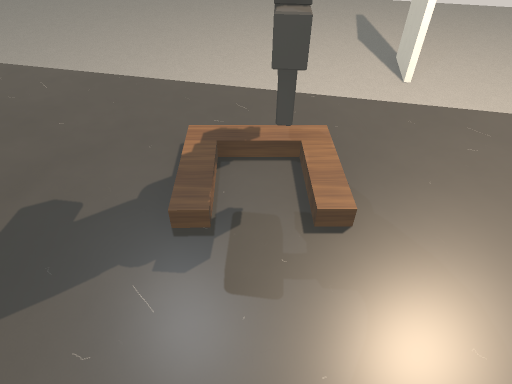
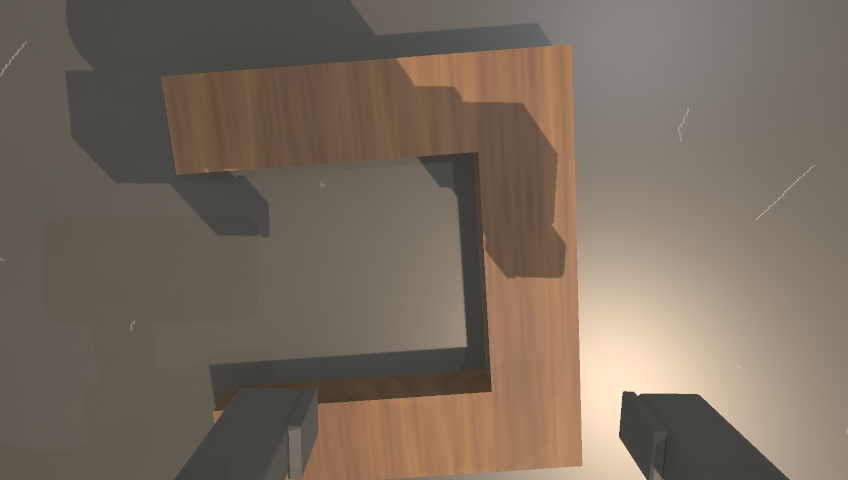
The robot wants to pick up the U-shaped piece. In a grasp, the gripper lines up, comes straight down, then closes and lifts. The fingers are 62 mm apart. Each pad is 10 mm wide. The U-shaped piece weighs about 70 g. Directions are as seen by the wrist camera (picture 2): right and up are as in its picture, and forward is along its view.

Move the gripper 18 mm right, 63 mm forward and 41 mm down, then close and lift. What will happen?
The fingers miss it, and close on air.

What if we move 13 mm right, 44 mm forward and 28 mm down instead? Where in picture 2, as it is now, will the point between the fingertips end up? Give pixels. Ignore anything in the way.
(503, 461)

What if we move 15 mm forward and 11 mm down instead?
(464, 437)

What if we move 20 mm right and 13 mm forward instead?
(552, 394)

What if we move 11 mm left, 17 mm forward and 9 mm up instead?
(418, 349)

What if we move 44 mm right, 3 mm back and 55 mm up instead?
(688, 142)
